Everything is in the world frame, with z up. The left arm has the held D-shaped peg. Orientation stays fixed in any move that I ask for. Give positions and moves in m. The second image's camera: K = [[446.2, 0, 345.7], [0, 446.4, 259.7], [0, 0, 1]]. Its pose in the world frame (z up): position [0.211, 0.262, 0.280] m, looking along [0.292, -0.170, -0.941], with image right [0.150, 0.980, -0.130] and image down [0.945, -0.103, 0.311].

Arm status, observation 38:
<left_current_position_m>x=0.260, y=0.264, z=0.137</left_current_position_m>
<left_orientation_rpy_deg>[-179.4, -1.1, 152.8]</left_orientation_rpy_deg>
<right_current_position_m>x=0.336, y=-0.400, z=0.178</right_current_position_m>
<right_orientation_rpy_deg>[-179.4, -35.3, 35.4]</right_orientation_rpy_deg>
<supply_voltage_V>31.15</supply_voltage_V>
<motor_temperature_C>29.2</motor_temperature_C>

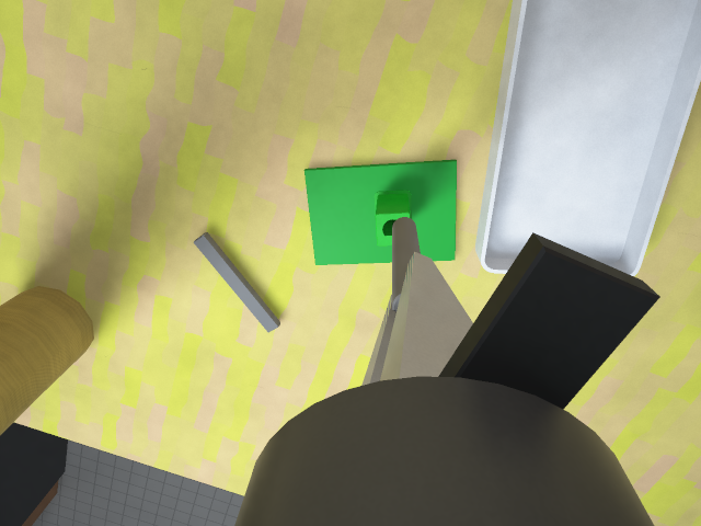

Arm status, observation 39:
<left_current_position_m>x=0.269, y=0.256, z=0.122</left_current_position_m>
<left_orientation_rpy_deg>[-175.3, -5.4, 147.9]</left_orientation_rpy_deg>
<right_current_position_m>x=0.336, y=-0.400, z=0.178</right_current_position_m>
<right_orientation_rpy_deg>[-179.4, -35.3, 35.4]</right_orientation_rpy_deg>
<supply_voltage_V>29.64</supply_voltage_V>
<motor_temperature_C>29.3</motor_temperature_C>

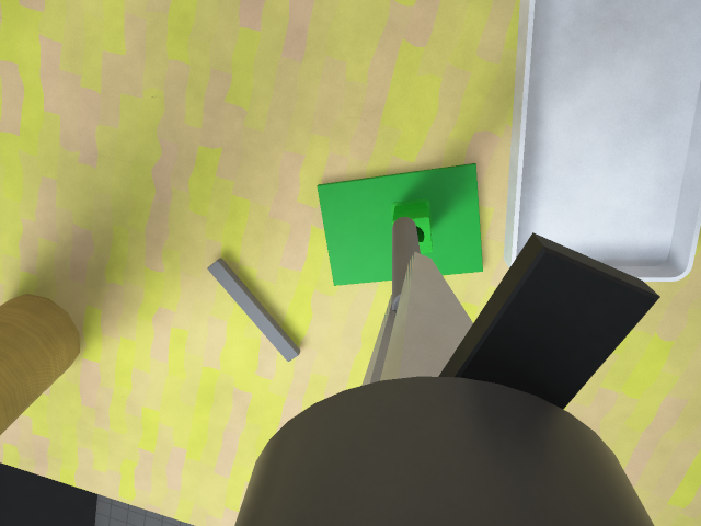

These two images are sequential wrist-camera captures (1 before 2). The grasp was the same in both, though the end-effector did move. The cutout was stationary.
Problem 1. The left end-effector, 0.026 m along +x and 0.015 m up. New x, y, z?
x=0.295, y=0.256, z=0.137
